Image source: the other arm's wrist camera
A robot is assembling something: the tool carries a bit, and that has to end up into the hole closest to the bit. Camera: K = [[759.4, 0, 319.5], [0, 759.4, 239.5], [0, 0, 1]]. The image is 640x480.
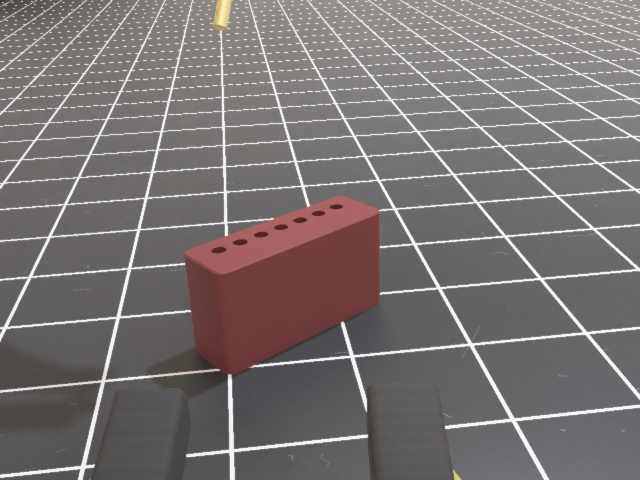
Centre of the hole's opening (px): [240, 241]
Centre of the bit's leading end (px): [219, 28]
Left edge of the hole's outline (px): [232, 242]
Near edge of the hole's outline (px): [240, 245]
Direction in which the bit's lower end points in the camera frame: [-0.17, 0.98, -0.06]
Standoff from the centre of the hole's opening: 70 mm
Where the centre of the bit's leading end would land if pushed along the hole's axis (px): [238, 240]
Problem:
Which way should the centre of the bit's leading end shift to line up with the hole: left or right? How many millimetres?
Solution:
0 mm
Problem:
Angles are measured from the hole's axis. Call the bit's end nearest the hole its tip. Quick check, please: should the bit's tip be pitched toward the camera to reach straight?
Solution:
No
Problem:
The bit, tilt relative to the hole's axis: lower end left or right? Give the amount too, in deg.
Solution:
Left, 15°
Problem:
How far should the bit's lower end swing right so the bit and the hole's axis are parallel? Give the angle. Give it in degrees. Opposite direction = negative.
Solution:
15
